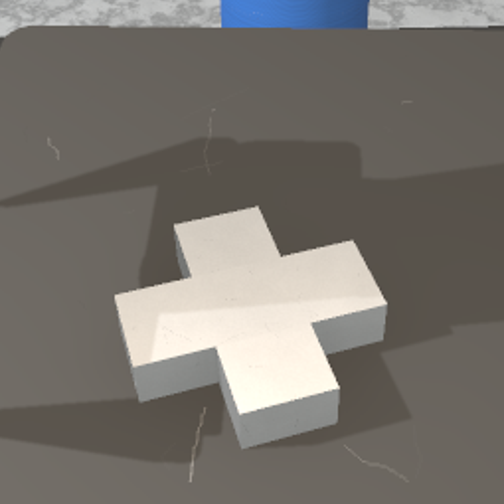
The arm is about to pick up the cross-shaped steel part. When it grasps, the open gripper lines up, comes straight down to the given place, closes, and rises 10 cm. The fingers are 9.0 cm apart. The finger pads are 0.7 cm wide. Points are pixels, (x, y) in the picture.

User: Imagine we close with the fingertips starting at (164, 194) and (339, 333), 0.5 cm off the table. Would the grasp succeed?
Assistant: No.
